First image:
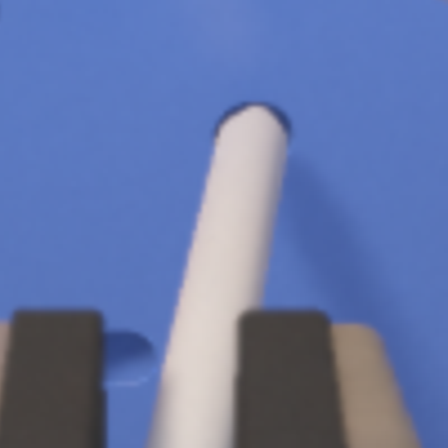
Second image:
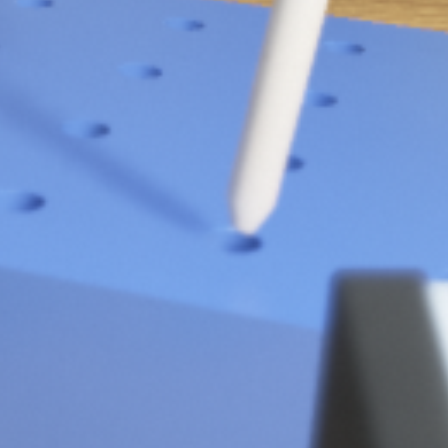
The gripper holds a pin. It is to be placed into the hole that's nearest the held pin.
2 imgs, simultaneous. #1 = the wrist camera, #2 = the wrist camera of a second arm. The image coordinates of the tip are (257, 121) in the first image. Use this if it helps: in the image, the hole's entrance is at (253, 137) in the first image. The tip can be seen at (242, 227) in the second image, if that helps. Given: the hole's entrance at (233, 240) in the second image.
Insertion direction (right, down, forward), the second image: [-0.05, 0.90, 0.43]
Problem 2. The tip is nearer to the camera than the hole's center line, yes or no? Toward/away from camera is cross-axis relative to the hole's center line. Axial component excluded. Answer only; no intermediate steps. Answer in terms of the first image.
Yes
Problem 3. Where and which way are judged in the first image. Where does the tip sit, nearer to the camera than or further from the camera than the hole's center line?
Nearer
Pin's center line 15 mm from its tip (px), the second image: (271, 112)
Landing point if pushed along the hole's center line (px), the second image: (239, 252)
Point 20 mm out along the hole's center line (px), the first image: (264, 260)
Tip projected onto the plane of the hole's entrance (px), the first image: (255, 102)
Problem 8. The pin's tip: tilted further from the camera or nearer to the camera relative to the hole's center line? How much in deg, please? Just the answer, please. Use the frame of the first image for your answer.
Nearer, 1.3 degrees
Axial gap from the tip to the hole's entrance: 3.5 mm
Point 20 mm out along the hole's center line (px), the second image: (249, 90)
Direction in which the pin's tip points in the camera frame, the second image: [-0.19, 0.91, 0.37]
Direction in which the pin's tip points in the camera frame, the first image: [0.16, -0.61, 0.78]
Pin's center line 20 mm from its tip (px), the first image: (230, 254)
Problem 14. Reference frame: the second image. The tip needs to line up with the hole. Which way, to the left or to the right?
Left
